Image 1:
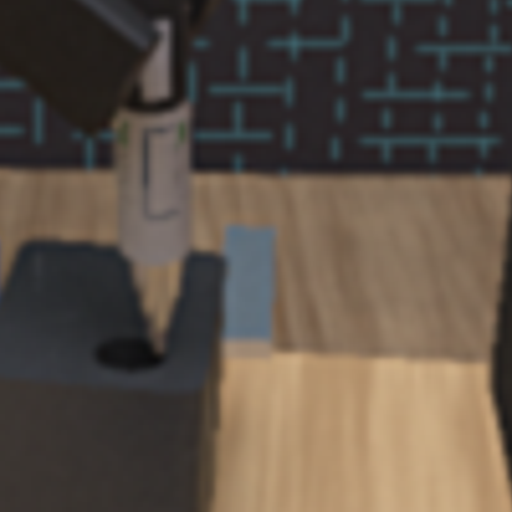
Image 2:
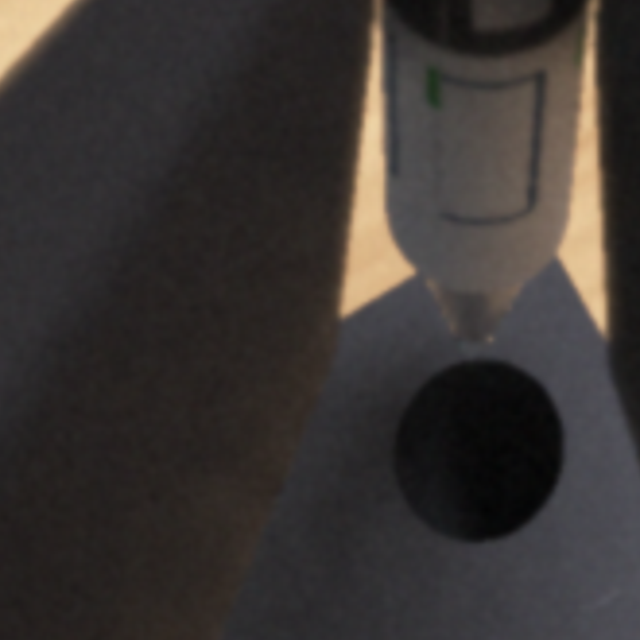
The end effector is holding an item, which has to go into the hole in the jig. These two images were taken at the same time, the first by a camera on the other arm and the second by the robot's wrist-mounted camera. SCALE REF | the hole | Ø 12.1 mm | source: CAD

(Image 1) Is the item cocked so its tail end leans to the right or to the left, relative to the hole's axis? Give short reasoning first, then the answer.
Bottom at [159, 350]
50 mm back along its center line: [151, 99]
If it were straight, that would be at [169, 62]
The difference has a component of 16.5 px to the left
At about 6.66 px/mm, that's 16.5 / 6.66 = 2.5 mm
Its tail end leans asin(2.5 / 50) = 3° that way, so its bottom points to the right
=> Left
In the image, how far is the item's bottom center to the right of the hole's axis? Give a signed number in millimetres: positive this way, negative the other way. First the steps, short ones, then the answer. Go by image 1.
Bottom at [159, 350], hole at [130, 354]
Gap along the axis ≈ 2.8 mm
Pushed straight in, it lands at [158, 365]
Its miss has a component of 28.5 px to the right
Scale that way ≈ 6.12 px/mm
Offset = 28.5 / 6.12 = 4.7 mm
=> +4.7
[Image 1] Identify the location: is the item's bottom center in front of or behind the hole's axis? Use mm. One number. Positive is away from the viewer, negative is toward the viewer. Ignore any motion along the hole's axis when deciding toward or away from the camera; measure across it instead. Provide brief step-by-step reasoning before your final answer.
Image 1: bottom at [159, 350], hole at [130, 354]
Image 2: bottom at [472, 351], hole at [478, 448]
Let g be the gap along the axis, d the offset away from image 1's camera, and s the offset to the right in image 1
s ≈ 4.7 mm
In image 1 it looks 0.9 mm out along the axis: 0.88 g + 0.48 d = 0.9
In image 2 it looks 3.6 mm across the axis (right is positive): -1.0 d + 0.09 s = 3.6
Solving: g = 2.8 mm, d = -3.2 mm
=> -3.2
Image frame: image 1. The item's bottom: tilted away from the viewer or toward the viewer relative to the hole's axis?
Away
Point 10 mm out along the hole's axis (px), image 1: [131, 301]
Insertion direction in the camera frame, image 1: [-0.03, 0.96, 0.27]
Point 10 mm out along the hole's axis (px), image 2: [446, 407]
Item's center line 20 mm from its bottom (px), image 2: [476, 223]
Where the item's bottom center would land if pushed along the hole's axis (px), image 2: [480, 363]
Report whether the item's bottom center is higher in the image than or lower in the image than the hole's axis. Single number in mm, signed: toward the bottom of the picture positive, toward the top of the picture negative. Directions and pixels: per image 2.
-5.7
